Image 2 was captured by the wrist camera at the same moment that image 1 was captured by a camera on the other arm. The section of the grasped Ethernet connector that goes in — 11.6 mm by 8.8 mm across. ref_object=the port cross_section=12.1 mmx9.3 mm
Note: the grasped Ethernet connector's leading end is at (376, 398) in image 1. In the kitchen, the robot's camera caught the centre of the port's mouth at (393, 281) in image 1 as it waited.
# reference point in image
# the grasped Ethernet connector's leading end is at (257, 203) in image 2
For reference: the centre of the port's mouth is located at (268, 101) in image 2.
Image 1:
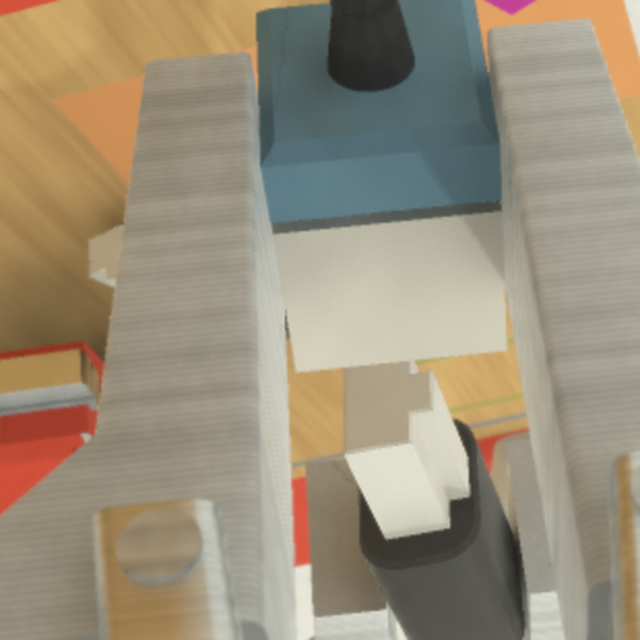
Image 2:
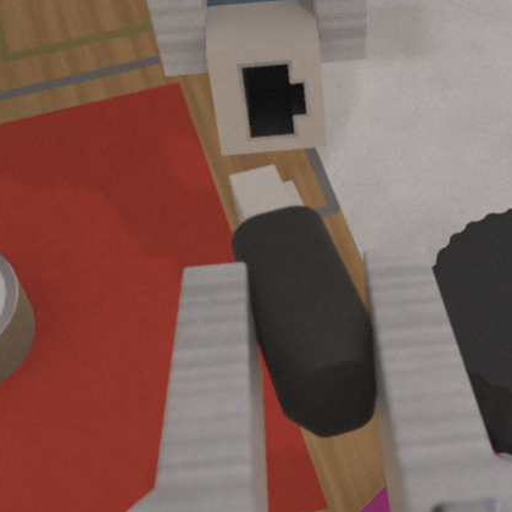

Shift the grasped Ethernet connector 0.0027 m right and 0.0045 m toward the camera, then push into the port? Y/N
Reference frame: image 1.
No. Swing the grasped Ethernet connector's rear end 11° left, pivoting on its tip. Twist it 3° clockwise, as seen from its rear end. Then make that move, and slide it straight in.
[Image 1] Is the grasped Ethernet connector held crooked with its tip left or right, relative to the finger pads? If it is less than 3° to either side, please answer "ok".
Left
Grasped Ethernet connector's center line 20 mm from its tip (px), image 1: (429, 514)
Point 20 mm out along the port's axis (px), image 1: (408, 427)
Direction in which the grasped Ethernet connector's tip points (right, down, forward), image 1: [-0.24, -0.65, -0.72]
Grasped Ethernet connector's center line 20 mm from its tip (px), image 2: (291, 284)
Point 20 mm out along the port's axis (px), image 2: (273, 172)
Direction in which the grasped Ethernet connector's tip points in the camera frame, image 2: [-0.29, -0.66, 0.69]
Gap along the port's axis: 0.0208 m
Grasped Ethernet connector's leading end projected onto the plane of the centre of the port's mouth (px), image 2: (254, 128)
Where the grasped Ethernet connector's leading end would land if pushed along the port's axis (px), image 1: (358, 247)
